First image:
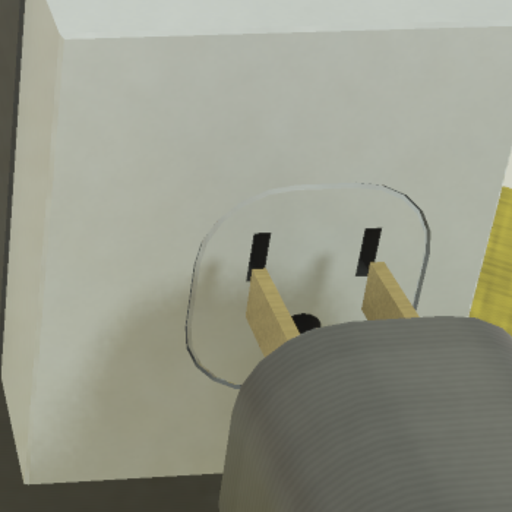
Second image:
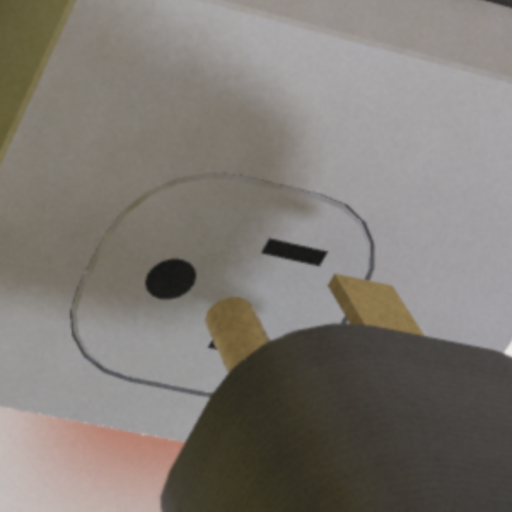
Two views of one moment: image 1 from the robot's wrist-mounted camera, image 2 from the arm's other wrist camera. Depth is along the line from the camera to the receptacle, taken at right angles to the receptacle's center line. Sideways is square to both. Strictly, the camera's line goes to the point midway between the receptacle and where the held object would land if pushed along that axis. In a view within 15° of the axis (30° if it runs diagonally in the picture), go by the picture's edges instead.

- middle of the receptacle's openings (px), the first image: [306, 290]
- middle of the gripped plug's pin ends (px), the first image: [306, 324]
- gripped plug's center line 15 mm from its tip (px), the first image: [362, 430]
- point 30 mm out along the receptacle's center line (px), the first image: [422, 505]
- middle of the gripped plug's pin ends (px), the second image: [282, 323]
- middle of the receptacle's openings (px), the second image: [222, 290]
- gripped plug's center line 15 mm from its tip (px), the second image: [345, 443]
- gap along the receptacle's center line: 7.7 mm
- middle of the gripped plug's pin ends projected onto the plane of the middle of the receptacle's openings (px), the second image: [254, 270]
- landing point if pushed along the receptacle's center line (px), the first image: [282, 277]

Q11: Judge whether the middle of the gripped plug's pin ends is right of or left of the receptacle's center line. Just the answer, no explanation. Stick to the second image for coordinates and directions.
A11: right

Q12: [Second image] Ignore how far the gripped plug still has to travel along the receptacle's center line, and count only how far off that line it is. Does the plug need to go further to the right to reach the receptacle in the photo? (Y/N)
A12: N

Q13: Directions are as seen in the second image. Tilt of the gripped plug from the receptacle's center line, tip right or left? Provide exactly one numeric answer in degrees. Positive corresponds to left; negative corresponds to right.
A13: 0

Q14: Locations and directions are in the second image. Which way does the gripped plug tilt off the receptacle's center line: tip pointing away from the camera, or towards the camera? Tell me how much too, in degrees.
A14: 0°

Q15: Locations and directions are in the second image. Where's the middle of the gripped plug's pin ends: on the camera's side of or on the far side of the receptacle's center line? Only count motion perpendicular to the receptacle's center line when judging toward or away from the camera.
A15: camera's side

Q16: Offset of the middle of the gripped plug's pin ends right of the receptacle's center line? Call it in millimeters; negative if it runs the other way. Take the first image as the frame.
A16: -1.8

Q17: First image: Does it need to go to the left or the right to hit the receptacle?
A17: right
